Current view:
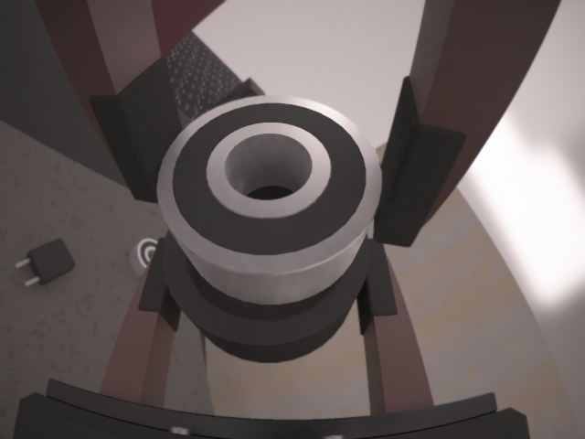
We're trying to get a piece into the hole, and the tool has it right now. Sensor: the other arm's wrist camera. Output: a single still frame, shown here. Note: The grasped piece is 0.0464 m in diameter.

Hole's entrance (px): (264, 240)
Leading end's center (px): (271, 213)
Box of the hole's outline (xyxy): [184, 180, 346, 318]
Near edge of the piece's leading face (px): (281, 303)
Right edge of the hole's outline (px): (344, 232)
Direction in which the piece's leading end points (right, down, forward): [-0.02, 0.52, 0.86]
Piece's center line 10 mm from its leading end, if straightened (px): (269, 186)
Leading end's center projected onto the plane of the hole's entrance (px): (273, 242)
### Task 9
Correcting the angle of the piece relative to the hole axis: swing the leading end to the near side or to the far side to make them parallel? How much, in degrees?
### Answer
Near side, 6.7°
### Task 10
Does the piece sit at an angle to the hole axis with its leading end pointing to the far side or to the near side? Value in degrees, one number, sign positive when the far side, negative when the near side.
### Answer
6.7
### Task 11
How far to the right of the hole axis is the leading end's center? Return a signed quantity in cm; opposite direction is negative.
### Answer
0.27
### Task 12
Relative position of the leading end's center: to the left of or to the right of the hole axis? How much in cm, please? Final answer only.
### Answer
Right, 0.27 cm
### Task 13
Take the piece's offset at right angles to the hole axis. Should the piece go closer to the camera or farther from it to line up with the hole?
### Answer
Farther
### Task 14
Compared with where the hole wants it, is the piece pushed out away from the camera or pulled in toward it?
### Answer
Pulled in
